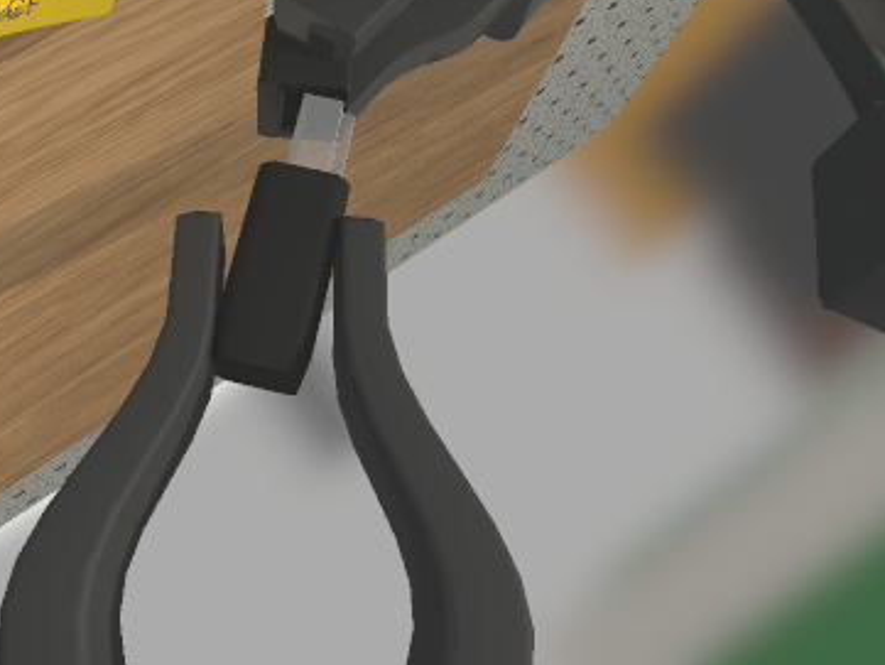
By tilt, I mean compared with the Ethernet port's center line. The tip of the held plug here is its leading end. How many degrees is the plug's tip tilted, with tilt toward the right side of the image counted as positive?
8°

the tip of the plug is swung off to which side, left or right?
right

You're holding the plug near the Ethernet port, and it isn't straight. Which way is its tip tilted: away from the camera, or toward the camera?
toward

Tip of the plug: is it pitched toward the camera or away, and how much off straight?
Toward, 2°

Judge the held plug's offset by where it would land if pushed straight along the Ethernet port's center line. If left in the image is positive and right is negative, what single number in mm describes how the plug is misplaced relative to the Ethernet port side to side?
-3.8 mm

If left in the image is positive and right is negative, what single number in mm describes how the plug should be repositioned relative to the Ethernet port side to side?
+3.8 mm

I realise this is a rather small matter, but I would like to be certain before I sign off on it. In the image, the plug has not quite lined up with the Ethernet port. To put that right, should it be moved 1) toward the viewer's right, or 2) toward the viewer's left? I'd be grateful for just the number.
2

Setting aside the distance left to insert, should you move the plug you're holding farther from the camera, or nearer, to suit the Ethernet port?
Farther
